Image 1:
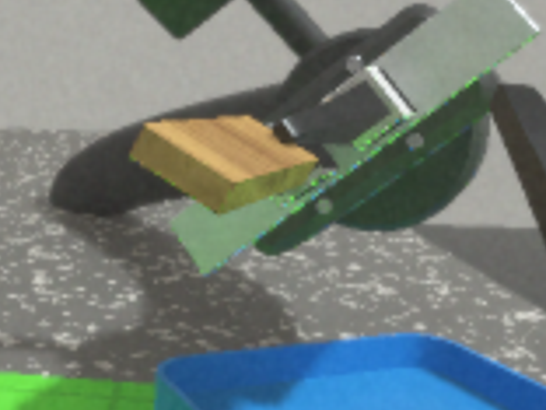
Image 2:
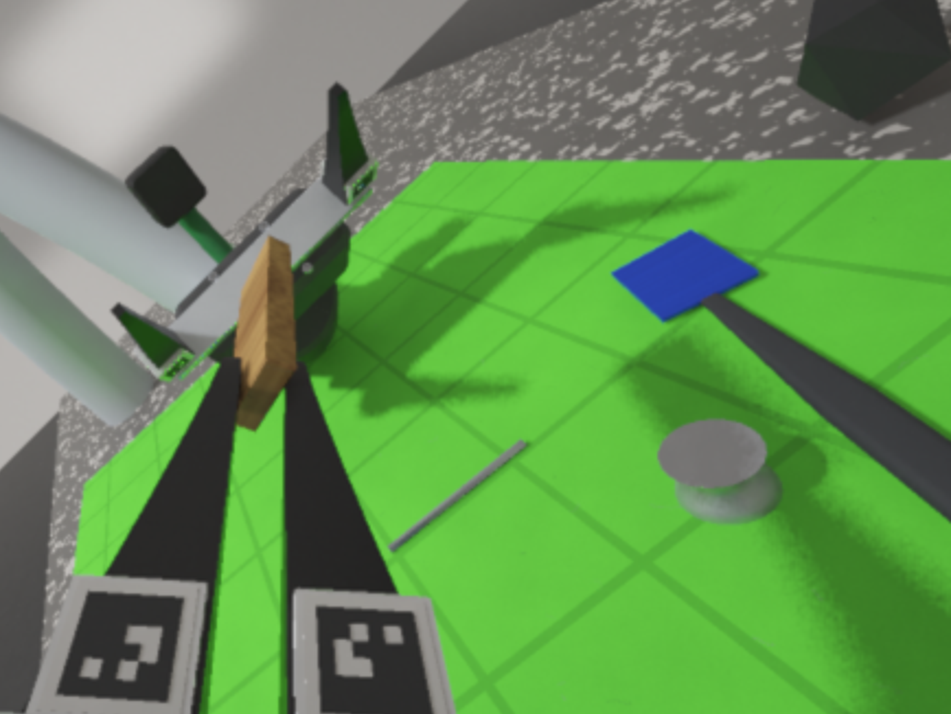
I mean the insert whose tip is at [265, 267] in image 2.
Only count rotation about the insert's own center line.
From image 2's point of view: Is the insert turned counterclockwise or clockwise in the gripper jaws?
Clockwise
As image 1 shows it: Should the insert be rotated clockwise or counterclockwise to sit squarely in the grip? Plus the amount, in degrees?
22° clockwise
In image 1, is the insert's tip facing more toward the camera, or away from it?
Toward
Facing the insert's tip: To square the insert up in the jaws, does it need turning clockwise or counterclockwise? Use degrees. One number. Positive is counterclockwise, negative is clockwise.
-22
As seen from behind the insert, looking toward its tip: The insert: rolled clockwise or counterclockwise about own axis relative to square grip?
Clockwise
